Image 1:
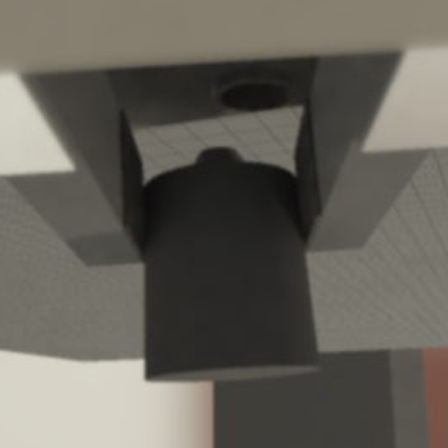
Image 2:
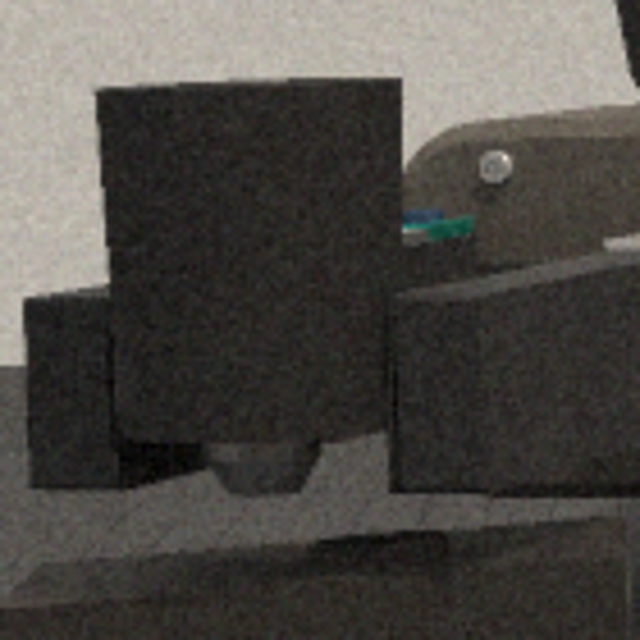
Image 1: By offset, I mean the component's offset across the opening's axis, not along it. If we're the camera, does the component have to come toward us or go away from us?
toward us
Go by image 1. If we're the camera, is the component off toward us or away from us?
away from us
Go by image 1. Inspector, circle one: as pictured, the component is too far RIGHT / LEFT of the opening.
Left
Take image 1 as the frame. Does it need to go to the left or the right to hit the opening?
right
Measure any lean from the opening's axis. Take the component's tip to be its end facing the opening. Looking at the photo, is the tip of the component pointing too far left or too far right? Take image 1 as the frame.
It's pointing too far left.
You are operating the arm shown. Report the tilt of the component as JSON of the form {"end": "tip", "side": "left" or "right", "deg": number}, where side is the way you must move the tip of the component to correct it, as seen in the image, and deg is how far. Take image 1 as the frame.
{"end": "tip", "side": "right", "deg": 3}
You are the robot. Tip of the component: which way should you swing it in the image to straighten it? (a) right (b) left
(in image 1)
a
